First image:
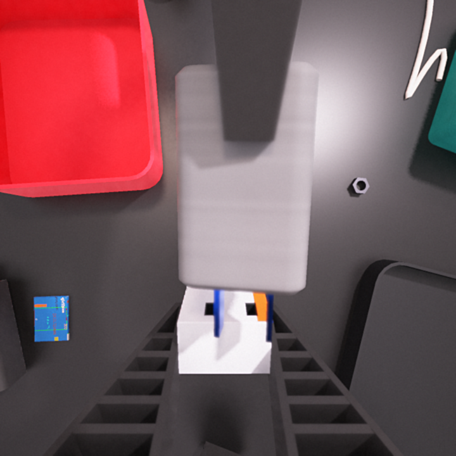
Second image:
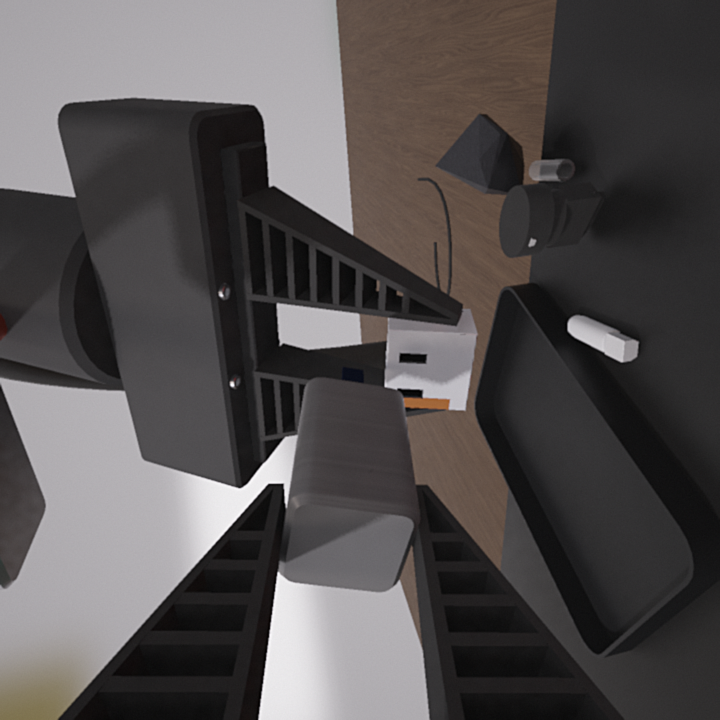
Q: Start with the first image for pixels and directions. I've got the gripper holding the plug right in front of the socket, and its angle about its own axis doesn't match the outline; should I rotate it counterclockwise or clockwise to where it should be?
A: Rotate it 9° counterclockwise.
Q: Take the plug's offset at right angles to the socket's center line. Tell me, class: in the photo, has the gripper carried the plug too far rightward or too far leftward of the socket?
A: It has carried it too far rightward.
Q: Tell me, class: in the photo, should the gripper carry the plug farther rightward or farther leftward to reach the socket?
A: It should carry it farther leftward.
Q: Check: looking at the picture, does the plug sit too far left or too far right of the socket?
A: Too far right
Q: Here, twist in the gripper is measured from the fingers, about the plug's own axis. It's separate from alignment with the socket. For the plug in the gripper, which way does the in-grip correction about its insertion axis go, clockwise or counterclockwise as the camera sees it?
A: counterclockwise
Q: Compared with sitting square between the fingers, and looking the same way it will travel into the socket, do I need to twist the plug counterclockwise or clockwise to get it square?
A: counterclockwise
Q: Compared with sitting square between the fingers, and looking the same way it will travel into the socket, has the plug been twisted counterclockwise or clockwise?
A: clockwise
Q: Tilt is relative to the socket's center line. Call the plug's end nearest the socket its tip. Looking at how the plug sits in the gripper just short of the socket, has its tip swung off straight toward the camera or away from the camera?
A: Its tip has swung 4° toward the camera.
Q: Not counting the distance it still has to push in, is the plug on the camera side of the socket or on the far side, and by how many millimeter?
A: On the camera side, 18.8 mm.
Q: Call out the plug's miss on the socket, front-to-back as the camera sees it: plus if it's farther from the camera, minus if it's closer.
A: -18.8 mm
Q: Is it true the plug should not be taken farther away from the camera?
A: No
